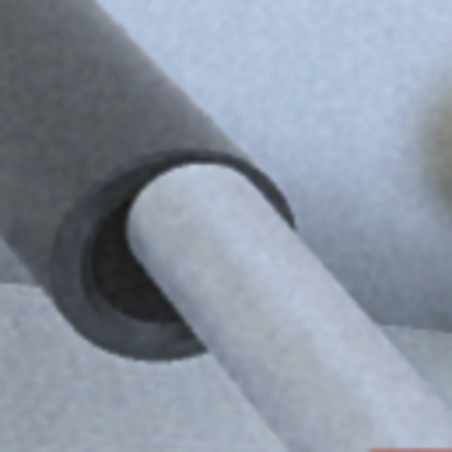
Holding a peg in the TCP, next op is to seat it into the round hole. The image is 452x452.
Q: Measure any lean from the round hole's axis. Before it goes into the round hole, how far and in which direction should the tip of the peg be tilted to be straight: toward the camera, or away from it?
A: 1.5° away from the camera

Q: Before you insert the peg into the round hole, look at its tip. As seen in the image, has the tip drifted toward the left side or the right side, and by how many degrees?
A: The right side, 1.6 degrees

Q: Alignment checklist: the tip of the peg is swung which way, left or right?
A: right

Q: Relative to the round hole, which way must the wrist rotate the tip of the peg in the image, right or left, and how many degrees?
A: Left, 1.6 degrees

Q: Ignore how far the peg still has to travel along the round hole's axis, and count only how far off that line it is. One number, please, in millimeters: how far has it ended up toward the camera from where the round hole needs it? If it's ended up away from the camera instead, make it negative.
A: +4 mm
